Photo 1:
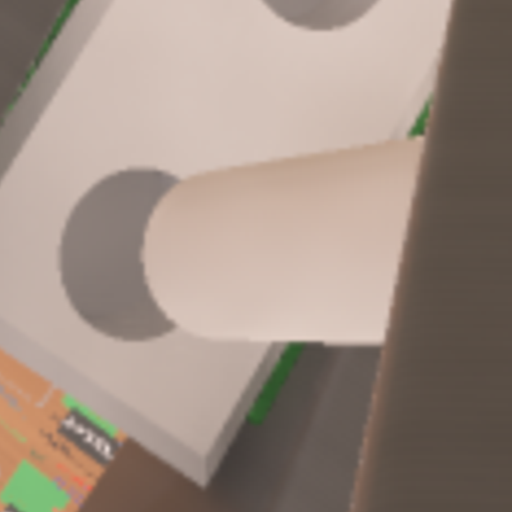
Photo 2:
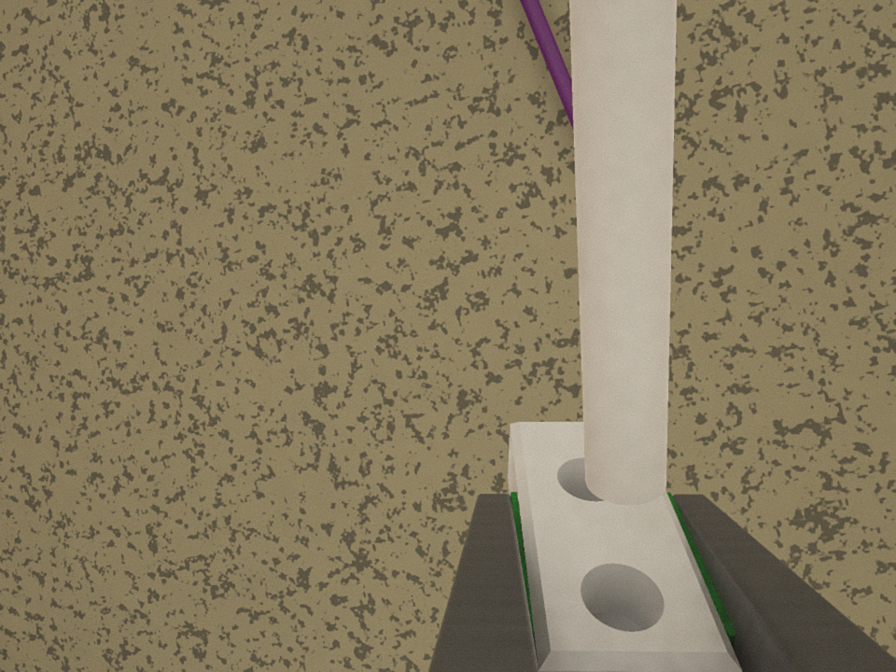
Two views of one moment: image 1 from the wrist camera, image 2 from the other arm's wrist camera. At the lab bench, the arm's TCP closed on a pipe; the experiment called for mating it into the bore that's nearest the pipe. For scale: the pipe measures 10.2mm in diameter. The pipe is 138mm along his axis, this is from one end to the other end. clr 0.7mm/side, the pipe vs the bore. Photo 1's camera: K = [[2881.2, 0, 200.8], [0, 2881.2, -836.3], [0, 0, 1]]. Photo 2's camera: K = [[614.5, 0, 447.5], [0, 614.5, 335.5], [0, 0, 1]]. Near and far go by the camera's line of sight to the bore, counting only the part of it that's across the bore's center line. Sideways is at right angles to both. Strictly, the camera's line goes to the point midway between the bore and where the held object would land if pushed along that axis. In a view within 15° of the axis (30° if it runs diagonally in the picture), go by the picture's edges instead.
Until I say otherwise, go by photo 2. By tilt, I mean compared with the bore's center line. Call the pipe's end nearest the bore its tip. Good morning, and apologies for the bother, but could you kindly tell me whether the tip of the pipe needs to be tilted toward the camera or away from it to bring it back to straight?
Away
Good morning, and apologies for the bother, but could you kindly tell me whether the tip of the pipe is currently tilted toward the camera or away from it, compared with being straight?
Toward
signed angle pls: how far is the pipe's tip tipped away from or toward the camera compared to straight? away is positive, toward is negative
-5°
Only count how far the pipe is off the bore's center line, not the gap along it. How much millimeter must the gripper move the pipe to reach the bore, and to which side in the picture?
2.0 mm to the right
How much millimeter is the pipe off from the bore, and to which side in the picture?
2.0 mm to the left
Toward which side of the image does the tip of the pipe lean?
Right
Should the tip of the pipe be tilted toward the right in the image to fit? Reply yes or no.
no
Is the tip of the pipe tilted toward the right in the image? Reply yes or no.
yes
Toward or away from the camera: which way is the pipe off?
Away from the camera
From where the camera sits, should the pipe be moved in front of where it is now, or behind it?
in front
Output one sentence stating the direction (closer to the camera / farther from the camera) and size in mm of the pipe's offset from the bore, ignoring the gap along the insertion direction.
The pipe is 1.7 mm farther from the camera.
